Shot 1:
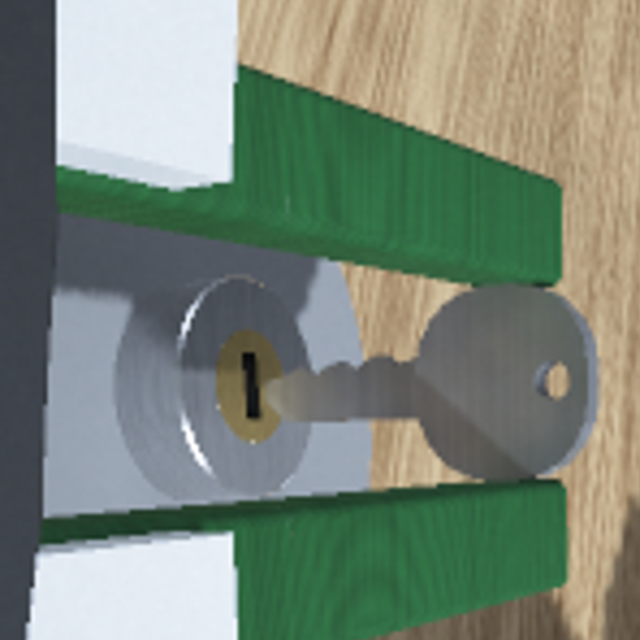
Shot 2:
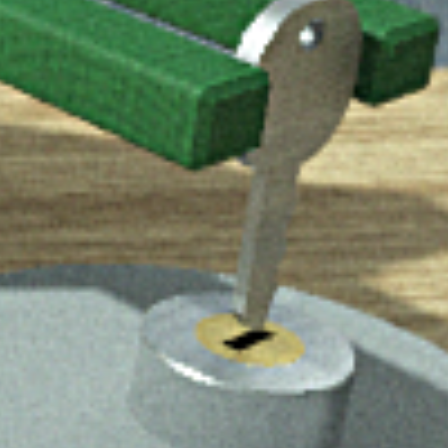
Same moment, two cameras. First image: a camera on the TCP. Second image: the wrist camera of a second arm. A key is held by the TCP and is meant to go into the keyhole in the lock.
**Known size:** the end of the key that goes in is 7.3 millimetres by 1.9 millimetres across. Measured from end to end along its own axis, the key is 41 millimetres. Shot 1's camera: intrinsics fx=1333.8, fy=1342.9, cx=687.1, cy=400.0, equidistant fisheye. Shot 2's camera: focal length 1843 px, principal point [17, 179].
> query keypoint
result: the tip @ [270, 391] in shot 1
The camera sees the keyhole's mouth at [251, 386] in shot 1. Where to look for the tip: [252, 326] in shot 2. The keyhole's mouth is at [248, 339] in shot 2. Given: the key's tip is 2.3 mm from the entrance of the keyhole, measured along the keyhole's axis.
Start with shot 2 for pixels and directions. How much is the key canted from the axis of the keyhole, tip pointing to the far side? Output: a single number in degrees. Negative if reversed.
+3.3

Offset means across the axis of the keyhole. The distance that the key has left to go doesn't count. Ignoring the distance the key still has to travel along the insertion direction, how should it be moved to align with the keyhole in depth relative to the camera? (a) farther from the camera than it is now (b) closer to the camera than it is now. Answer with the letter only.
a

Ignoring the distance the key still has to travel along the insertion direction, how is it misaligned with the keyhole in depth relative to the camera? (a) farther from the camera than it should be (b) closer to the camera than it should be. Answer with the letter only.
b

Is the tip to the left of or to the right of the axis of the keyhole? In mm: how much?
0 mm
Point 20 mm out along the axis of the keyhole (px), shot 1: [392, 368]
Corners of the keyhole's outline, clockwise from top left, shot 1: [241, 351], [255, 351], [261, 420], [247, 421]
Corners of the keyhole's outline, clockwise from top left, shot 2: [220, 343], [259, 326], [277, 335], [238, 352]
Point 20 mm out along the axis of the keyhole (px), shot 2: [279, 185]
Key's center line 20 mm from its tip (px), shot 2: [278, 172]
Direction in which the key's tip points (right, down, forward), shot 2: [-0.09, 0.90, 0.41]
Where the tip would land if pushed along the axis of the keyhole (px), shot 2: [249, 343]
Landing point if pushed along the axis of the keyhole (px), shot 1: [255, 393]

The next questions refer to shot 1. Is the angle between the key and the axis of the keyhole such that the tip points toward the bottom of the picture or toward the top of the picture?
Up

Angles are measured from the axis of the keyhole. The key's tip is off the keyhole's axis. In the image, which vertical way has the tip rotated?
Up
